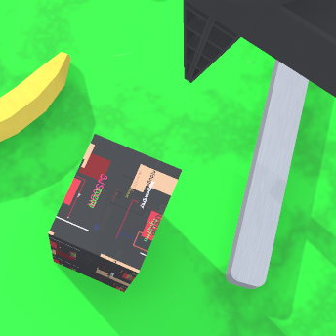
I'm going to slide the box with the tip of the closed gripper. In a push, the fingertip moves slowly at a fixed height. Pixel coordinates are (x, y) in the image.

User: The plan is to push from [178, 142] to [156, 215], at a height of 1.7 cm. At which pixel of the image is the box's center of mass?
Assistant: [110, 220]

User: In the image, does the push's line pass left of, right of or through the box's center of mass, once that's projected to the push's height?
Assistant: Right of it

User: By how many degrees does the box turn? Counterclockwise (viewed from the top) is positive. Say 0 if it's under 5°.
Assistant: -16
